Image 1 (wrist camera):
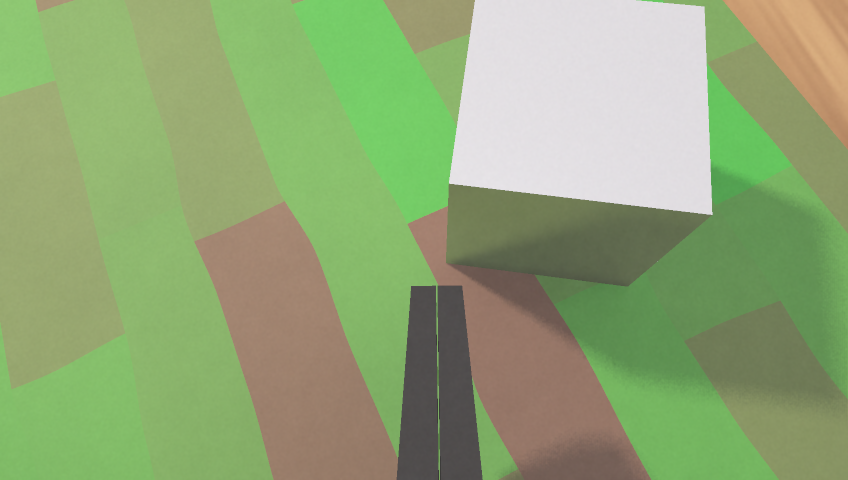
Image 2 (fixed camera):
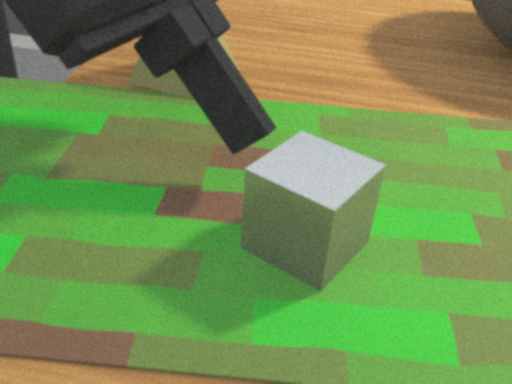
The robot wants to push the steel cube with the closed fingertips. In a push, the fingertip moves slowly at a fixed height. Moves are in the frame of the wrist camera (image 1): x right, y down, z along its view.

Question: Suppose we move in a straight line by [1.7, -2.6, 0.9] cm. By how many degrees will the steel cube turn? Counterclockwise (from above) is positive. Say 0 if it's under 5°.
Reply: 0

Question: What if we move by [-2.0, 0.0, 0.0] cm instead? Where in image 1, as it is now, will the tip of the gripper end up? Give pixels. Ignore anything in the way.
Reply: [314, 349]

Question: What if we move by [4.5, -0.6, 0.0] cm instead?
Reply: [713, 311]

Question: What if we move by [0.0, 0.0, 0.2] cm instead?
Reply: [437, 347]

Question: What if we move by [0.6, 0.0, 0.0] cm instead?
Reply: [476, 349]

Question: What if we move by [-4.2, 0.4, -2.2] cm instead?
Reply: [99, 418]
